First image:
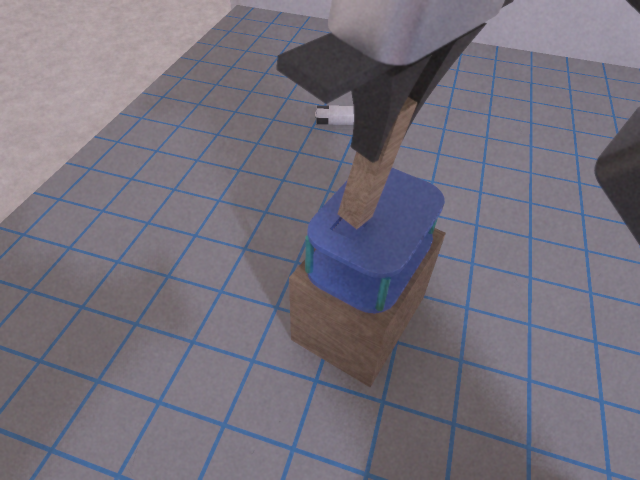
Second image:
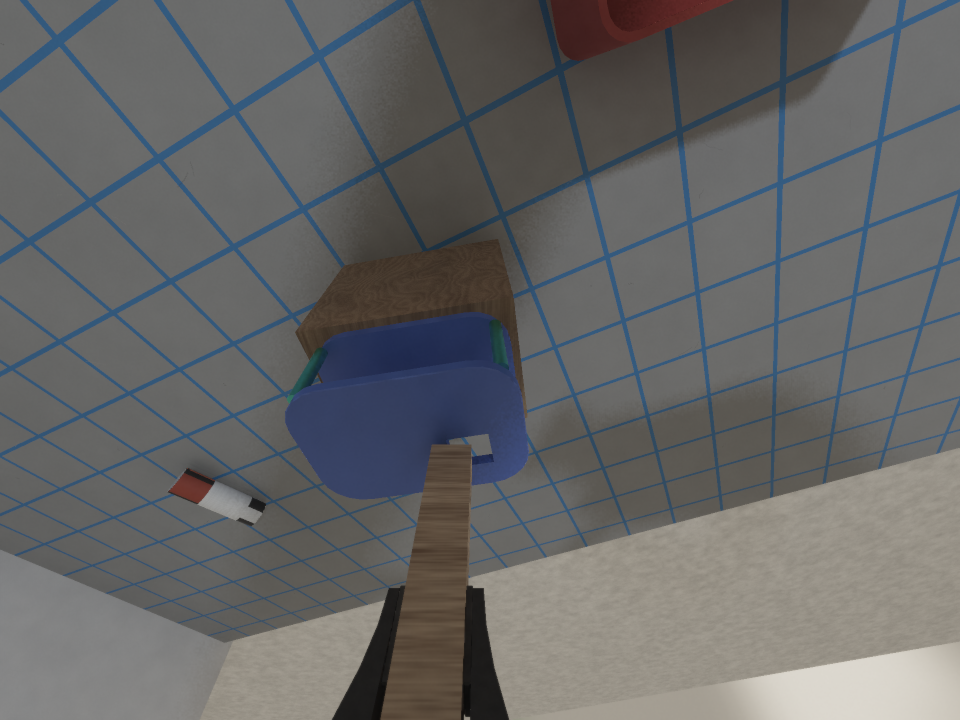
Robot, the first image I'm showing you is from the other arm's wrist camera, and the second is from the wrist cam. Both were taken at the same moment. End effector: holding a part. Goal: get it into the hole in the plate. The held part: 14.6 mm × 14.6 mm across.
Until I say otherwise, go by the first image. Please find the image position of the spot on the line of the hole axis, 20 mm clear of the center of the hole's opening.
[351, 200]
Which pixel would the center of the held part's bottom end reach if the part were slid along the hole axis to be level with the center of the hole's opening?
[354, 218]
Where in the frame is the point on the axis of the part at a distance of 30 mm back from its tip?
[367, 178]
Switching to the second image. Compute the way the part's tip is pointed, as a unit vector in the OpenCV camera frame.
[0.00, -0.45, 0.89]
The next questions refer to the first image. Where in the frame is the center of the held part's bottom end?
[354, 215]
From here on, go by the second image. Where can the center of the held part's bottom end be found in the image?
[452, 459]
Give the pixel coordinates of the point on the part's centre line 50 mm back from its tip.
[438, 592]
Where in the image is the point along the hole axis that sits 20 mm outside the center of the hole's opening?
[471, 496]
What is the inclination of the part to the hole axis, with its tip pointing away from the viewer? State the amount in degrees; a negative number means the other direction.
+8.2
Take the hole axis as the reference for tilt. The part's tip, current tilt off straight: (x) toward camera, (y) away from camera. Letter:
y
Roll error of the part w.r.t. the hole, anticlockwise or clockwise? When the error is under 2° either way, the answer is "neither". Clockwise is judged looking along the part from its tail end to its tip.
clockwise
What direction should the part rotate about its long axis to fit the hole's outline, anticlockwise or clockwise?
anticlockwise
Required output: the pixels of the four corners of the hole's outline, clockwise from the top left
[445, 439], [488, 433], [494, 461], [454, 467]
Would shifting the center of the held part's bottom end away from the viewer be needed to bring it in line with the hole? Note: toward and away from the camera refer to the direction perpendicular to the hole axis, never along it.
no
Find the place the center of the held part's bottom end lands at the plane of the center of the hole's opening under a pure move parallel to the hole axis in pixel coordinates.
[452, 454]
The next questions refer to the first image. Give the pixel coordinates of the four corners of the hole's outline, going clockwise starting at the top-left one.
[343, 212], [367, 223], [353, 240], [329, 229]
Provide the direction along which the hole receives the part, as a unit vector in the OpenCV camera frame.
[-0.02, 0.67, 0.74]
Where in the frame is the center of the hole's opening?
[348, 226]
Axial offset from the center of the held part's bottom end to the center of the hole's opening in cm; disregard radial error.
0.25 cm
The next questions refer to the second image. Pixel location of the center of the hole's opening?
[470, 451]
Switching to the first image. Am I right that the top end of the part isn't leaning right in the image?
No
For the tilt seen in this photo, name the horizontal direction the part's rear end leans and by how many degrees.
Right, 8.3°
